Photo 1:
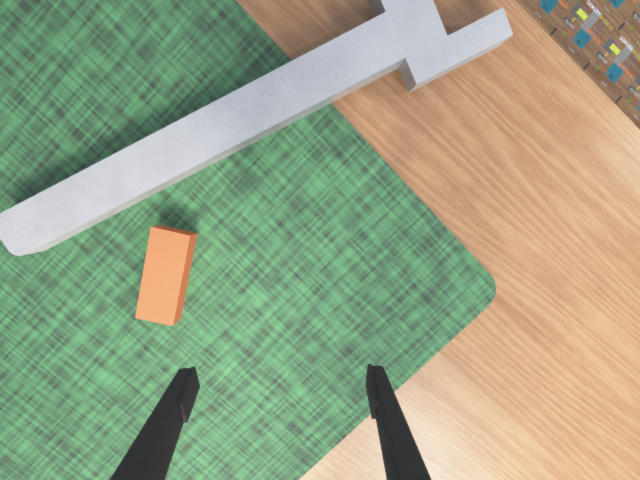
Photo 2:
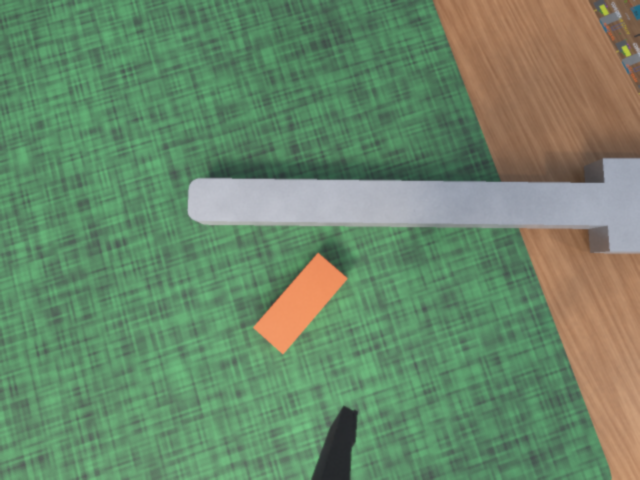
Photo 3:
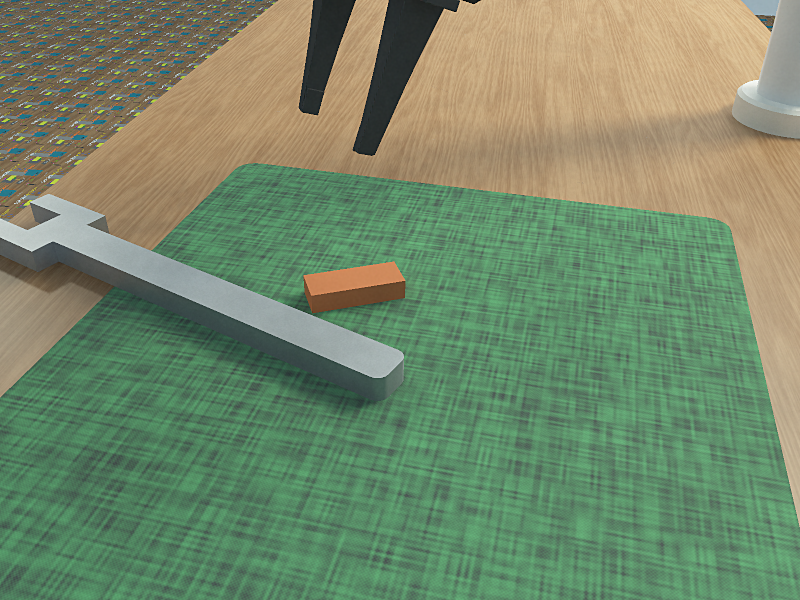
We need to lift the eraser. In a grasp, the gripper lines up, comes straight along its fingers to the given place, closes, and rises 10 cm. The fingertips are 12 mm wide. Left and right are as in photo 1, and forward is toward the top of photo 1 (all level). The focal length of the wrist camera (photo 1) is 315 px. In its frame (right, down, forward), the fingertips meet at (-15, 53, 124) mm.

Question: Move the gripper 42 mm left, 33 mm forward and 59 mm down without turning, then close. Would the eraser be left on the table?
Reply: Yes

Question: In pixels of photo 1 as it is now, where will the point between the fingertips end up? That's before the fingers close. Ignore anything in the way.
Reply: (215, 261)

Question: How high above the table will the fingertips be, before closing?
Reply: 7 mm

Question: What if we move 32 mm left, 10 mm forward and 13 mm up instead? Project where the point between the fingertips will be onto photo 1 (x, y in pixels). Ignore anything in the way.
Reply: (187, 369)

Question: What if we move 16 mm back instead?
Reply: (283, 412)
